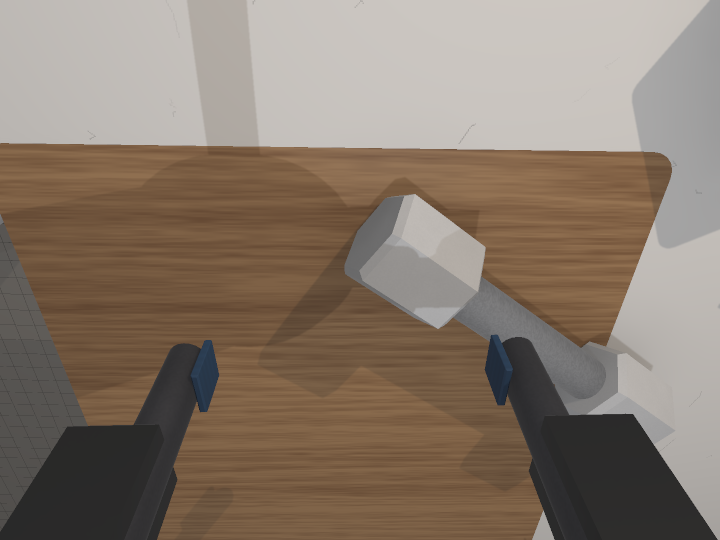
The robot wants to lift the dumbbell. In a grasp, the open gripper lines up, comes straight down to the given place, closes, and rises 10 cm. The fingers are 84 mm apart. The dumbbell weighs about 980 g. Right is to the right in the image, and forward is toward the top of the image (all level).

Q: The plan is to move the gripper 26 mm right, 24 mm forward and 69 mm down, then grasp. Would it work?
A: No.
